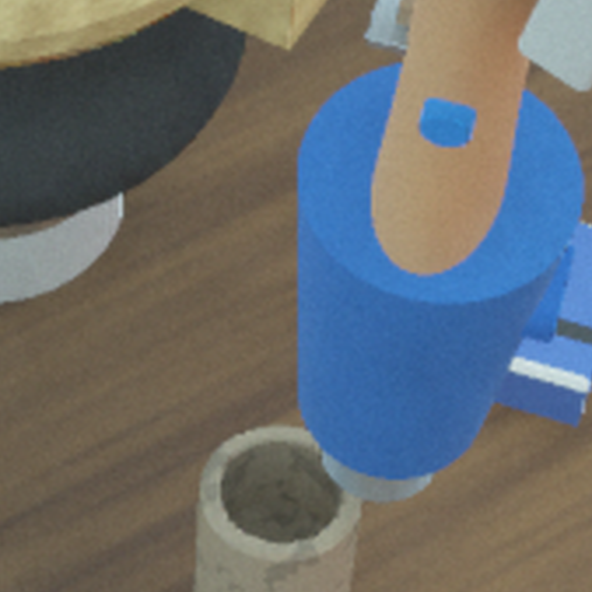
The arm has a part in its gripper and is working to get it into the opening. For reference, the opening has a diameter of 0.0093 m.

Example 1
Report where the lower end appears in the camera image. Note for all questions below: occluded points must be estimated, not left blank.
[379, 449]

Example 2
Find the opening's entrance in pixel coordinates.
[281, 489]

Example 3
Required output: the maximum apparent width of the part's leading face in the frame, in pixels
116

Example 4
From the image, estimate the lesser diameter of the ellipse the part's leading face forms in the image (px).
102

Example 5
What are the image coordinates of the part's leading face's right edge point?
[436, 457]

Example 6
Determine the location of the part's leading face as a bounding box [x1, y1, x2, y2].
[322, 399, 436, 501]

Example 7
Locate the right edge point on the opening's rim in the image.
[341, 497]

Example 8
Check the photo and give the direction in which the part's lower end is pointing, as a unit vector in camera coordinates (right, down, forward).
[0.00, 0.47, 0.88]

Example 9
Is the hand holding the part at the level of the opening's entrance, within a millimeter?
no

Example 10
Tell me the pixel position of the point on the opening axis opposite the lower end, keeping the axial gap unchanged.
[284, 450]

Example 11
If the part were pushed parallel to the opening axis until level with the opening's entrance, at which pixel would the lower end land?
[373, 488]

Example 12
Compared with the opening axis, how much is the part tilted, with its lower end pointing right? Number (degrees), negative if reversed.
-2

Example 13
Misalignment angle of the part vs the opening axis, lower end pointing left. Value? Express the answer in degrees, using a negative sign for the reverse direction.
2

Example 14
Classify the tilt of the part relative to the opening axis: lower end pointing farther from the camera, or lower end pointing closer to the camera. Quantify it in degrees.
8 degrees farther

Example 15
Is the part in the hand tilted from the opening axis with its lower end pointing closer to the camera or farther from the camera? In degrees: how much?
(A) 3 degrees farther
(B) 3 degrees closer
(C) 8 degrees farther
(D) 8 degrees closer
C

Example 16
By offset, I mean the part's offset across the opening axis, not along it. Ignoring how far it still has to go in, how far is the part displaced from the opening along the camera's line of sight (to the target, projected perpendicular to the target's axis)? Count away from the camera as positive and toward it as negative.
+1.1 mm

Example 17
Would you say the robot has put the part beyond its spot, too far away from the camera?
Yes

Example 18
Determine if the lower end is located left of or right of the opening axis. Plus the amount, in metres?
0.0070 m right

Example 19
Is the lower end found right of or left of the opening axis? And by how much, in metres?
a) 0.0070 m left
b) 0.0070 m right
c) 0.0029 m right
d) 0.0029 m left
b
